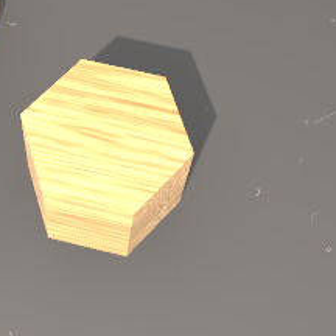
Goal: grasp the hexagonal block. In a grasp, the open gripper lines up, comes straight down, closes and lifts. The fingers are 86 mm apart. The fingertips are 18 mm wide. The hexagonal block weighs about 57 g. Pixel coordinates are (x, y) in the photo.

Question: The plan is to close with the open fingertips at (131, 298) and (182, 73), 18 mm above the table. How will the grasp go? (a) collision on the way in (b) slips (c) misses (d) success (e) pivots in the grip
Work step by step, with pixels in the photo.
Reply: Way in: clear.
The fingers overlap it by 26 mm from their tips.
Width at the pads: 49 mm
Once gripped, the pads press on it head-on.
Weight: about 57 g
Center of mass: (104, 160), 20 mm horizontally from the middle of where it's gripped
The pads can hold that.
Answer: d
